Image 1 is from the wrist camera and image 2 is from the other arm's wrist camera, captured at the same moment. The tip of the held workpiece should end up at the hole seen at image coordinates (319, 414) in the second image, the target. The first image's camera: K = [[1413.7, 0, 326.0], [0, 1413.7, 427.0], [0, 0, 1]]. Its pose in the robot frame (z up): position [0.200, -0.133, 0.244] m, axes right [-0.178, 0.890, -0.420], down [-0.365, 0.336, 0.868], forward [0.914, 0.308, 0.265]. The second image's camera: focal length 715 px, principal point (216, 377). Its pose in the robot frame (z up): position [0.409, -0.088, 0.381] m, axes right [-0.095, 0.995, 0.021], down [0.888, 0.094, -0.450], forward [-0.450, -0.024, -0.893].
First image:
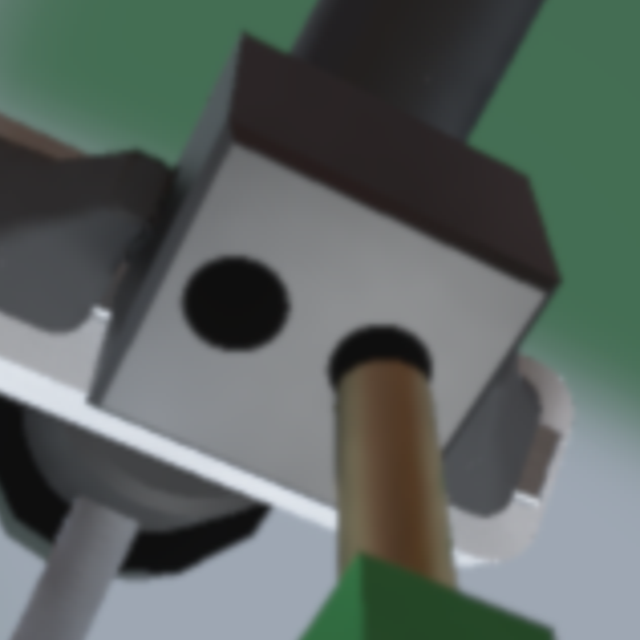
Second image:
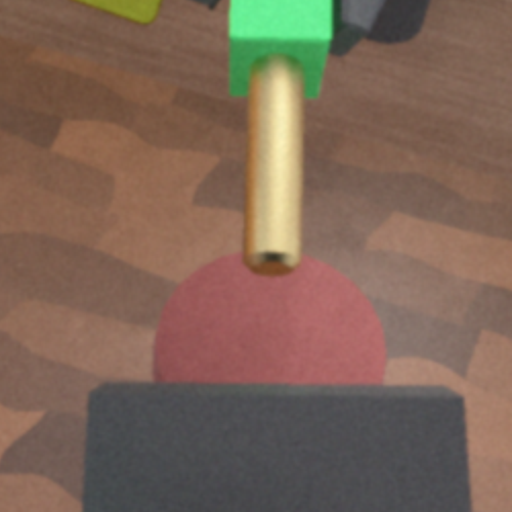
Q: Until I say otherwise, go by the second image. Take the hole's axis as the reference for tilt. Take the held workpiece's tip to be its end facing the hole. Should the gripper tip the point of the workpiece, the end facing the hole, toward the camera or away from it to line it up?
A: Toward the camera

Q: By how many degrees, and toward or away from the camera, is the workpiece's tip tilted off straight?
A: 2 degrees, away from the camera.

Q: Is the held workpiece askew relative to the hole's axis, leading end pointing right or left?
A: Left

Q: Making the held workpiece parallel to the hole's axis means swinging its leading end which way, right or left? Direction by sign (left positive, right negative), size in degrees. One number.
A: -2

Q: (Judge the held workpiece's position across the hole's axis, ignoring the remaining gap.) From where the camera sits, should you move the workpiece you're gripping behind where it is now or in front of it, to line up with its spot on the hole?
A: In front

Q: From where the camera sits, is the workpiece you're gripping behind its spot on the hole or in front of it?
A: Behind

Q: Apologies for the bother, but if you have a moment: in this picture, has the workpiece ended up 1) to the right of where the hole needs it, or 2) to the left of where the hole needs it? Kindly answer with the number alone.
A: 2

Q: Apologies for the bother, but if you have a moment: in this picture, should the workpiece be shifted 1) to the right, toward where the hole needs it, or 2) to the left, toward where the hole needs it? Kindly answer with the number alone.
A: 1
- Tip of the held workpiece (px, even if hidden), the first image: (383, 397)
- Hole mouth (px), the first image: (380, 370)
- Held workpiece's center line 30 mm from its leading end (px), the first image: (397, 586)
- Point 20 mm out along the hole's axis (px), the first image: (385, 458)
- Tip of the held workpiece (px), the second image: (271, 269)
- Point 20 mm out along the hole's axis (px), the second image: (317, 289)
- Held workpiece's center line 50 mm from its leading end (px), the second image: (277, 18)
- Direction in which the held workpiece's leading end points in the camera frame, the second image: [-0.04, 0.98, -0.20]
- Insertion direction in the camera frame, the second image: [-0.01, 0.97, -0.23]
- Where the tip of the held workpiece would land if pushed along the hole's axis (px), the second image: (272, 425)
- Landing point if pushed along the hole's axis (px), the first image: (375, 280)
